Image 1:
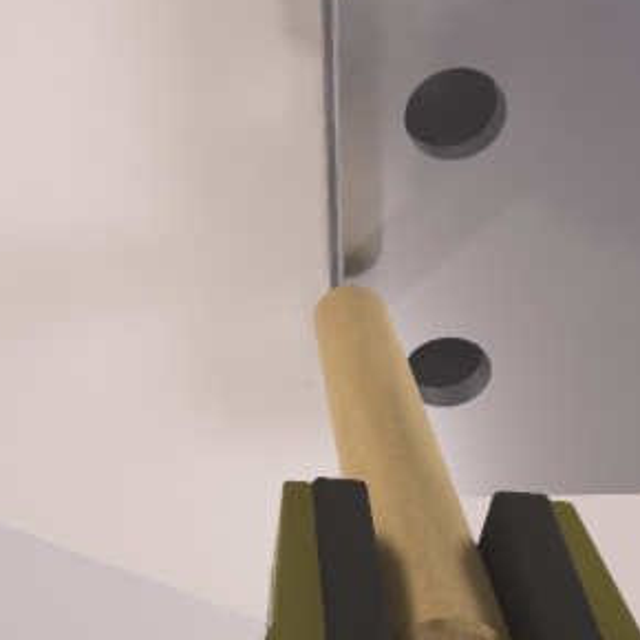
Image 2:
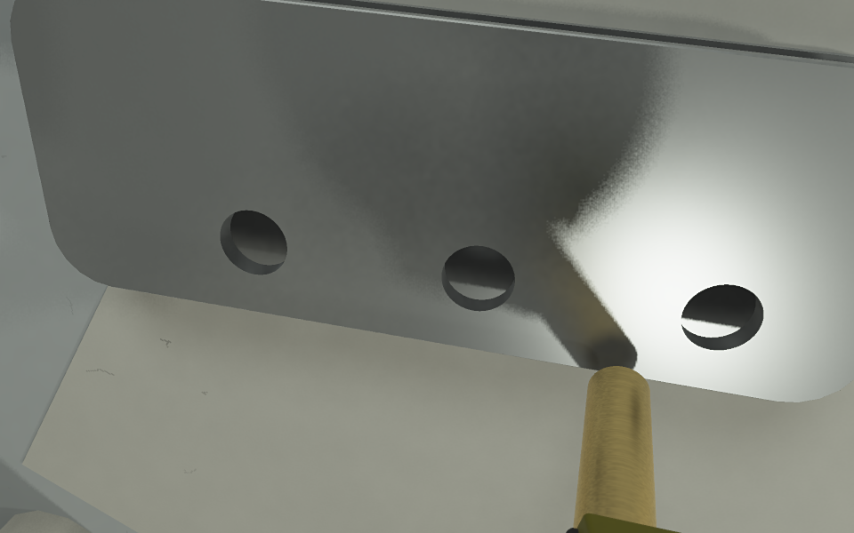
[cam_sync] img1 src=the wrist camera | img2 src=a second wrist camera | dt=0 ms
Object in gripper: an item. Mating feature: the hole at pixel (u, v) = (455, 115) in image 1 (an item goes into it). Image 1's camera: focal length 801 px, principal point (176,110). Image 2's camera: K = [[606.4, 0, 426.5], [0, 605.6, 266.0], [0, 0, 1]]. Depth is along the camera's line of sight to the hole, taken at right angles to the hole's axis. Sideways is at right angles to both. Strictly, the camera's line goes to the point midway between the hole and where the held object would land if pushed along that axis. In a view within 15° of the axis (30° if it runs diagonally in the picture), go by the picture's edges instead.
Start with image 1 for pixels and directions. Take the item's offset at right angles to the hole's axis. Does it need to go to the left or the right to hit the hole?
right

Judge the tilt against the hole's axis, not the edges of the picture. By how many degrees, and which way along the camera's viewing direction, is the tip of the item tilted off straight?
7° away from the camera

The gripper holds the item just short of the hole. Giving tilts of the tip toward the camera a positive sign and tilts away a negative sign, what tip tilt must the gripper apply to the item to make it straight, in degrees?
+7°

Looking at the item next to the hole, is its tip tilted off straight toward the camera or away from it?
Its tip is tilted off away from the camera.

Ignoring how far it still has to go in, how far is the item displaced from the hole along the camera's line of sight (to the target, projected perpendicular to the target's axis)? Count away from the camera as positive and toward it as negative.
+30.3 mm

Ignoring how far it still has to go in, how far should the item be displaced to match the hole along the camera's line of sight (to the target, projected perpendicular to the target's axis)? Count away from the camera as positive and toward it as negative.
-30.3 mm

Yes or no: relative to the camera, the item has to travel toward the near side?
Yes

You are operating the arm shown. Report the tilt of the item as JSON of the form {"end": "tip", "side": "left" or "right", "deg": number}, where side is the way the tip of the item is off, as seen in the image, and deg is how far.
{"end": "tip", "side": "left", "deg": 2}
